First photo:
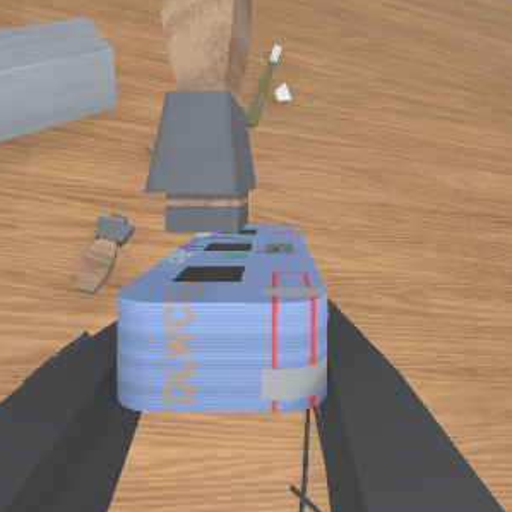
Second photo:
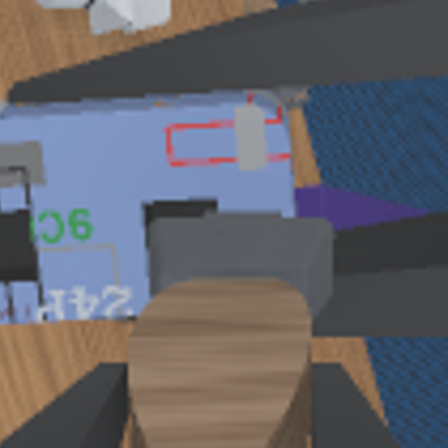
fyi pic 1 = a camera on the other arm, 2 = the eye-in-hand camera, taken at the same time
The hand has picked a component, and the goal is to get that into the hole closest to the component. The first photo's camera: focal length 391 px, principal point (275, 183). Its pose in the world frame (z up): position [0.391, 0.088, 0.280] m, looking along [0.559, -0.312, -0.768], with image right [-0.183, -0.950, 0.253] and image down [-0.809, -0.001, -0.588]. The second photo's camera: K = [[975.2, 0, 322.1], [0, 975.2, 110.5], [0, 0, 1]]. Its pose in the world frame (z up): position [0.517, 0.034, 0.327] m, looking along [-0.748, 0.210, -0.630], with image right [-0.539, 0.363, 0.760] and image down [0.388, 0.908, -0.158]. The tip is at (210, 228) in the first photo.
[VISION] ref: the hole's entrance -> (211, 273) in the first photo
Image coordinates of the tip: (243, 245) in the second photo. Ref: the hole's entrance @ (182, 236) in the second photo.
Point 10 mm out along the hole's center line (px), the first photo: (211, 221)
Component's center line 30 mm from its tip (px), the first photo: (210, 45)
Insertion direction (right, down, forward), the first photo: [-0.01, 1.00, 0.01]
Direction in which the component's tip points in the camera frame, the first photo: [-0.01, 1.00, 0.01]
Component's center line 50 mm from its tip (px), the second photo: (215, 423)
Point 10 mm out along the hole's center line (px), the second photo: (175, 258)
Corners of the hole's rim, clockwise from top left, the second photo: (142, 203), (216, 198), (222, 267), (149, 272)
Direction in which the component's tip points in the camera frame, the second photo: [-0.02, -0.22, 0.98]
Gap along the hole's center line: 10 mm
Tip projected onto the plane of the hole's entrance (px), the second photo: (246, 224)
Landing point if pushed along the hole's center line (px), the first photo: (209, 288)
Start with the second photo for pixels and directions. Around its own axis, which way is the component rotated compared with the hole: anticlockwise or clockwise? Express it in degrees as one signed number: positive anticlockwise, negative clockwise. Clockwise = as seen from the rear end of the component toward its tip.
-3.7
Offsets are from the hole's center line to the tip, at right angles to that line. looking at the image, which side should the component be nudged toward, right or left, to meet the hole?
left
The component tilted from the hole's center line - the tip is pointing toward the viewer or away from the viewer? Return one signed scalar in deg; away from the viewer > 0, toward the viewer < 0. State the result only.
0.0
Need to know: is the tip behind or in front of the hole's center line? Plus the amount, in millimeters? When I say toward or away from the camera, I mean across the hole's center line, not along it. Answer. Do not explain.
In front, 4 mm
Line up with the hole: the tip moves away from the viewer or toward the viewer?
Away
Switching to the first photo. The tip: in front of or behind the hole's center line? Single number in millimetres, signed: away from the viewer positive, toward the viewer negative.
-10
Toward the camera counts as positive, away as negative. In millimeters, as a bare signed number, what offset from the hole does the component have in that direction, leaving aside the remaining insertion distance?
10
